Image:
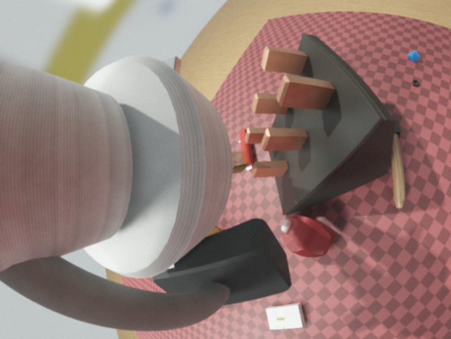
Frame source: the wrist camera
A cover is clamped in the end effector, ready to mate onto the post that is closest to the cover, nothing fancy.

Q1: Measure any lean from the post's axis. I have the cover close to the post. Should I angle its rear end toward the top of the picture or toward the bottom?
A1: Top
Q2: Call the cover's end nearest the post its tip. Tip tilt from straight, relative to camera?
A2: 8° away from the camera.
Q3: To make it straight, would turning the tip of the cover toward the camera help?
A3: Yes
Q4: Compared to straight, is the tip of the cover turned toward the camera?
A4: No
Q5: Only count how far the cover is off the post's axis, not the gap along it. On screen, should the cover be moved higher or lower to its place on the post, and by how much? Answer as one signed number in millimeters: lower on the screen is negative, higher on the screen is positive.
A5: -9.9 mm
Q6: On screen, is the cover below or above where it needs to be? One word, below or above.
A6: above
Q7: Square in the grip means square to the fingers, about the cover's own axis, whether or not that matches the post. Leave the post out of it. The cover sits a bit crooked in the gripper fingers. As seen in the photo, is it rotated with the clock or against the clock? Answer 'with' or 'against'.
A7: against
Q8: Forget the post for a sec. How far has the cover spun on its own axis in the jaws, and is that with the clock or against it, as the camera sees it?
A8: 17 degrees against the clock
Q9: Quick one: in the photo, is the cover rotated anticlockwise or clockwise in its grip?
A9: It's rotated anticlockwise in its grip.
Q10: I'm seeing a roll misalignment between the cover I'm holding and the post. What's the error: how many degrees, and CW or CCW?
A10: 14° CW
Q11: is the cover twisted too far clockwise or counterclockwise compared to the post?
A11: clockwise
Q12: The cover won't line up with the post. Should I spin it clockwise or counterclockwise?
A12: Spin it 14° counterclockwise.
